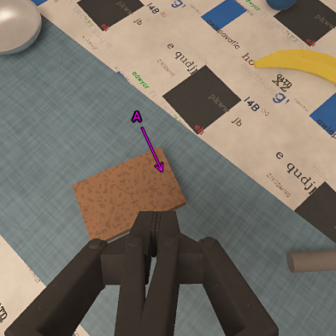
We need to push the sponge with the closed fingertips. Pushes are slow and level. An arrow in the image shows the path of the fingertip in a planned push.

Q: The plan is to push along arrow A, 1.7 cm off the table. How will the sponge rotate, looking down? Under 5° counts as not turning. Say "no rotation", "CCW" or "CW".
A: CW
